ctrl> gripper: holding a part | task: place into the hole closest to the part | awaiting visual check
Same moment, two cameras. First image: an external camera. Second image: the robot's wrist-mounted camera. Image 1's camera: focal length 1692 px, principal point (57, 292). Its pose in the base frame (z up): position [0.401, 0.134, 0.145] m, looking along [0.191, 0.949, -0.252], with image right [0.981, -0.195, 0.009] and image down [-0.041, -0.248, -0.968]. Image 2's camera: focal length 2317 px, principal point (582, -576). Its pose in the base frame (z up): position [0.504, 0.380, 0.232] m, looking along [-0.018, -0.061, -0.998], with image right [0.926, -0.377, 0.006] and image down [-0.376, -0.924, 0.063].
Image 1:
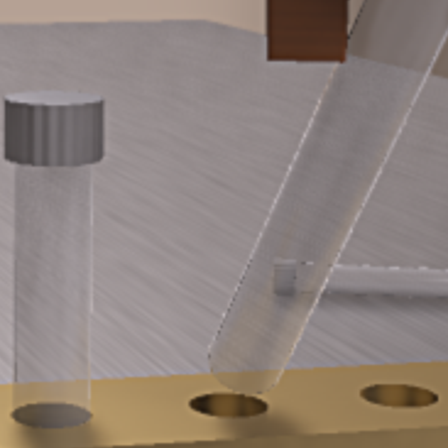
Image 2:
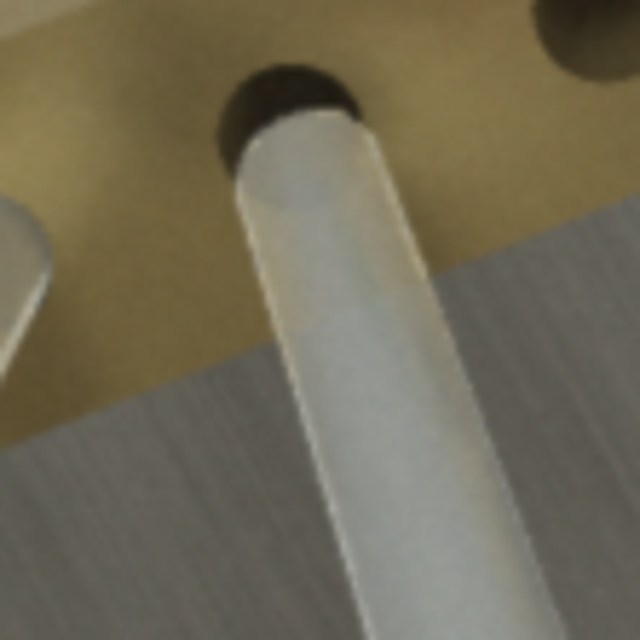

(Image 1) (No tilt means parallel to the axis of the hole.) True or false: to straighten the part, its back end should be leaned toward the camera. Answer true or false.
false
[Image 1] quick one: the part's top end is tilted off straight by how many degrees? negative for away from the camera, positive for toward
+24°
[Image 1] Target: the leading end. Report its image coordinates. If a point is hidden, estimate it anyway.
(241, 370)
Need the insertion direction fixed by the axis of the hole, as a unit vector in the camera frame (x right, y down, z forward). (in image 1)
[-0.01, 0.97, 0.25]
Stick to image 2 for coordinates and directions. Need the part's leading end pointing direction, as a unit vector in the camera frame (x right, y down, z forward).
[-0.34, -0.41, 0.85]
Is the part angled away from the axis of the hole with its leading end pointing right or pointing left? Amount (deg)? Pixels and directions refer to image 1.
18° left
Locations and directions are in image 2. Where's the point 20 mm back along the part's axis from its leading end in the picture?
(383, 395)
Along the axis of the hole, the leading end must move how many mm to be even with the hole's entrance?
4.8 mm
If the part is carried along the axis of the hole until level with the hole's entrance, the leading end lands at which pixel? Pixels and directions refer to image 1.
(239, 405)
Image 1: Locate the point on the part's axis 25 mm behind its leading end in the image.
(310, 221)
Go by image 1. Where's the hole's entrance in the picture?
(228, 405)
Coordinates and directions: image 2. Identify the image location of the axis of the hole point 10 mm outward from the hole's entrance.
(273, 194)
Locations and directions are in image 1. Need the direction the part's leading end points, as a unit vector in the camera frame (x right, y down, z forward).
[-0.26, 0.74, 0.62]
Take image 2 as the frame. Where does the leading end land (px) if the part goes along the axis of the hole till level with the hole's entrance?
(312, 136)
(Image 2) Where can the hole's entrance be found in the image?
(291, 137)
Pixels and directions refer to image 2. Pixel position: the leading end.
(304, 163)
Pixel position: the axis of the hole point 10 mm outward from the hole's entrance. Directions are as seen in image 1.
(231, 330)
